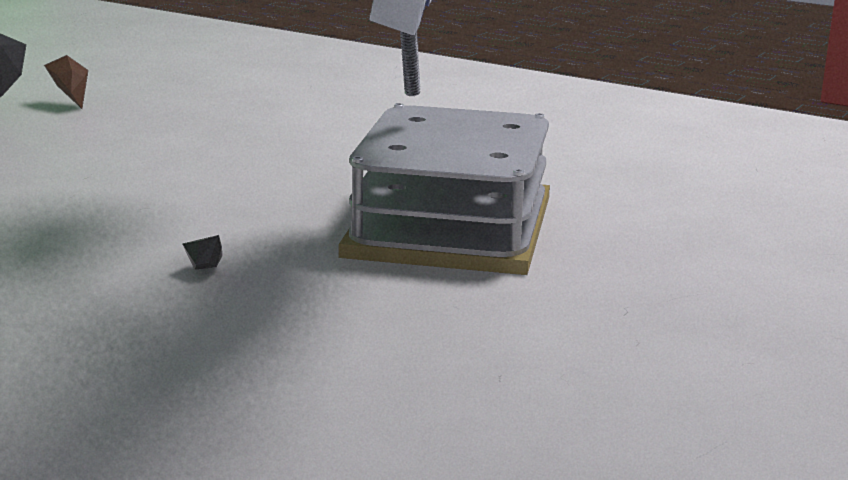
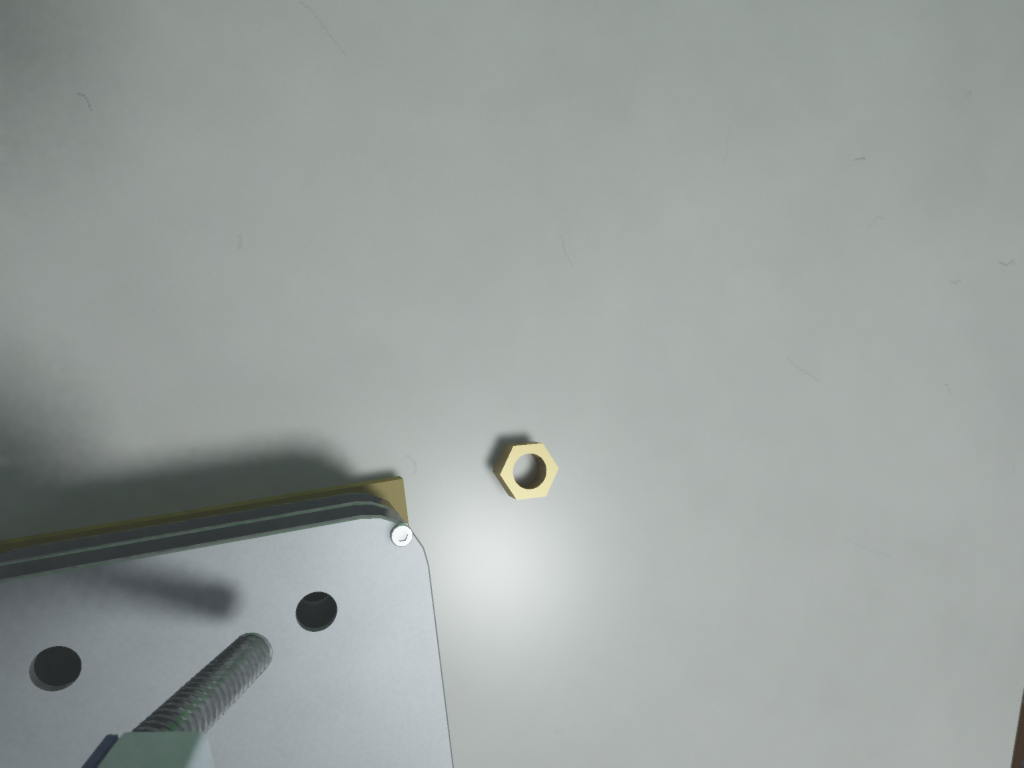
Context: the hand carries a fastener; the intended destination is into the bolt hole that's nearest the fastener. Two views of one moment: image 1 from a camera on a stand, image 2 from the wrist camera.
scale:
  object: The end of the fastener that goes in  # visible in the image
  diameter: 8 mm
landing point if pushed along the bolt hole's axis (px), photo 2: (258, 622)
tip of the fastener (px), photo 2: (253, 652)
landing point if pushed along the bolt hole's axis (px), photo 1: (411, 125)
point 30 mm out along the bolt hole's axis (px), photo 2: (320, 666)
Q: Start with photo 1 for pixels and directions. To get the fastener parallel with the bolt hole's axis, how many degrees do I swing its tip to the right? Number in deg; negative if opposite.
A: -4
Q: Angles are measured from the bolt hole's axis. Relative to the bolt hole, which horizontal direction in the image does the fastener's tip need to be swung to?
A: Left
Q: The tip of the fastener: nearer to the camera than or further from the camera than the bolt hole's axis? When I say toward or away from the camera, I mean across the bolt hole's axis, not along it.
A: nearer
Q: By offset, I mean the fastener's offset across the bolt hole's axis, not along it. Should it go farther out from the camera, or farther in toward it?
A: Farther out from the camera, 11.5 mm.
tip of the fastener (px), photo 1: (412, 92)
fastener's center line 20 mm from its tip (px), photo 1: (410, 57)
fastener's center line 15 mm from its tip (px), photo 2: (212, 691)
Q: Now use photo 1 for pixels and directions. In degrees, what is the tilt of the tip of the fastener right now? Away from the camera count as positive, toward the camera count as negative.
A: +20°
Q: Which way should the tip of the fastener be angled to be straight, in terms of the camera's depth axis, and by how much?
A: Toward the camera, 20°
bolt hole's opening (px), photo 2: (316, 611)
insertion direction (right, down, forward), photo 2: [-0.32, 0.00, 0.95]
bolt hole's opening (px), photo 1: (417, 119)
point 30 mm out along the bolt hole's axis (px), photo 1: (418, 59)
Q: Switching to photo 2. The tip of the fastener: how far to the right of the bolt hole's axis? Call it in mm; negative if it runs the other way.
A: -11.7
